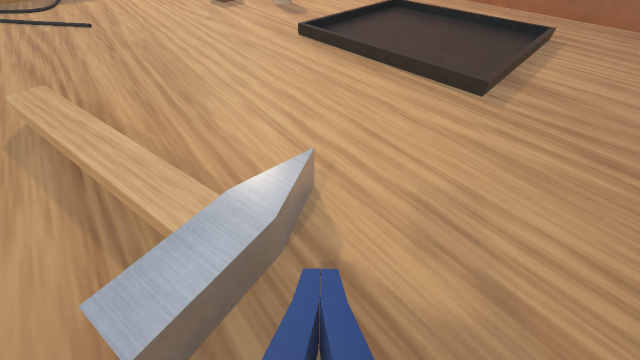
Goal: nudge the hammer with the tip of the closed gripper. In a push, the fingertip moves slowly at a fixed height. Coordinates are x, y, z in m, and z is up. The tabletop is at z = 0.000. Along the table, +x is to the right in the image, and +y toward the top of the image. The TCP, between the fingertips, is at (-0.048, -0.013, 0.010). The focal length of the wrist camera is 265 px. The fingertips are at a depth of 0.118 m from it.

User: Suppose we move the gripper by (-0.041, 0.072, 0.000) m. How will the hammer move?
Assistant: It slides, and turns counterclockwise by about 30° (seen from above).
